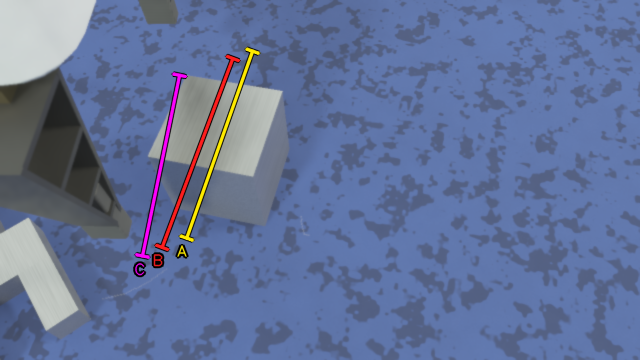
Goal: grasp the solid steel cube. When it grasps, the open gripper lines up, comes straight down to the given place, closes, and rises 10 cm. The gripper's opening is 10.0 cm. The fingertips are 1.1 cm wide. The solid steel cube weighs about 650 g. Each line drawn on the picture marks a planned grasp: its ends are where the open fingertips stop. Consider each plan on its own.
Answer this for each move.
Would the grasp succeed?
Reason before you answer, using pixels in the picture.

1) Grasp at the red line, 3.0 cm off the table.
Open fingertips: (162, 247) and (232, 58)
Way in: clear.
The fingers overlap it by 1.4 cm from their tips.
Width at the pads: 4.3 cm
Once gripped, the pads press on it head-on.
Weight: about 650 g
Center of mass: (226, 152), 0.9 cm horizontally from the middle of where it's gripped
The pads can hold that.
Answer: Yes.

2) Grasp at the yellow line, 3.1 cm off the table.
Open fingertips: (186, 238) and (252, 51)
Way in: clear.
The fingers overlap it by 1.2 cm from their tips.
Width at the pads: 4.3 cm
Once gripped, the pads press on it head-on.
Weight: about 650 g
Center of mass: (226, 152), 0.1 cm horizontally from the middle of where it's gripped
The pads can hold that.
Answer: Yes.
